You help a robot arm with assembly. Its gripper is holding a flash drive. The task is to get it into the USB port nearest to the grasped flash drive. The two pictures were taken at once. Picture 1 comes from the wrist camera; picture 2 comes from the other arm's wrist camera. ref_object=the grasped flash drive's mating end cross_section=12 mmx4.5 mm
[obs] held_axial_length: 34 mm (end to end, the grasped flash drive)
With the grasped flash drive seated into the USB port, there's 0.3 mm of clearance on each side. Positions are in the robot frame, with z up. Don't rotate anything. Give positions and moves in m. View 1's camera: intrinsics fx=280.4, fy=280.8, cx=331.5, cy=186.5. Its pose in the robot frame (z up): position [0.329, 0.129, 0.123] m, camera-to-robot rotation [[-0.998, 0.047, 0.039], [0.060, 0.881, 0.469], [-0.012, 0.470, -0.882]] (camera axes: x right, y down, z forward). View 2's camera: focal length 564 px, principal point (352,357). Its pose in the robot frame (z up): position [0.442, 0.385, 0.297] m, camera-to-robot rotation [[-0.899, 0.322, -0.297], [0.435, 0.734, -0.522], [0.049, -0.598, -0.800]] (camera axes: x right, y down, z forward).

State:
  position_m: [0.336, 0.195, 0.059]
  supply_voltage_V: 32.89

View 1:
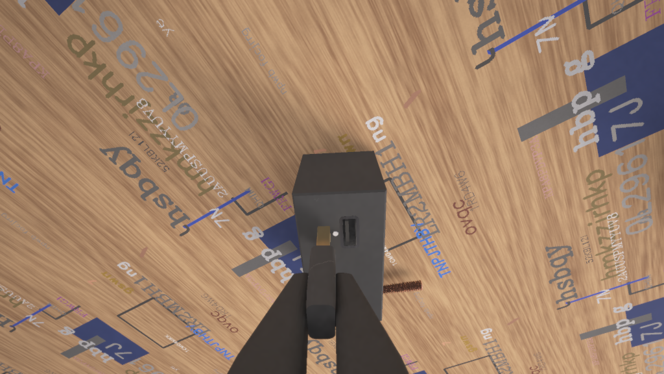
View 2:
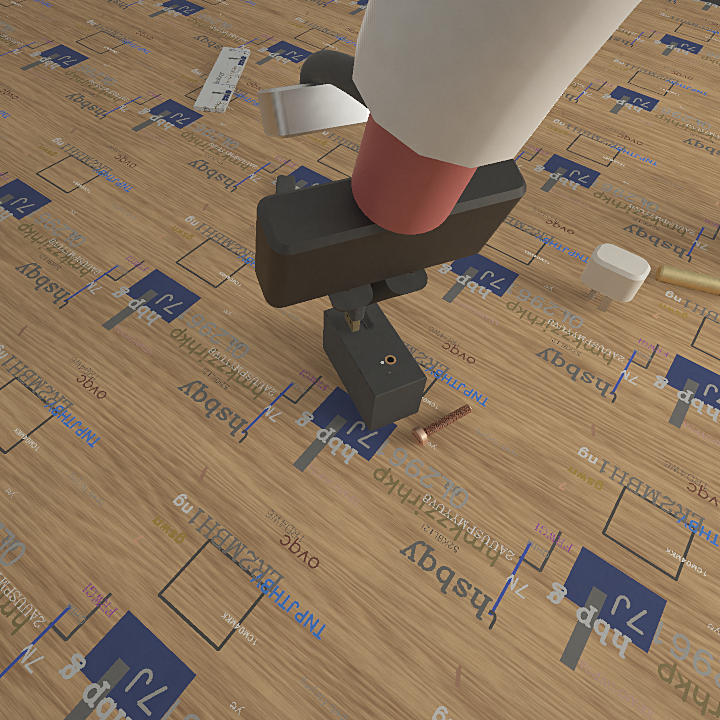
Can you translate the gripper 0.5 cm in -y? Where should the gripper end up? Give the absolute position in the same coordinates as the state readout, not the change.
[0.336, 0.190, 0.059]
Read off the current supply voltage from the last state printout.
32.89 V
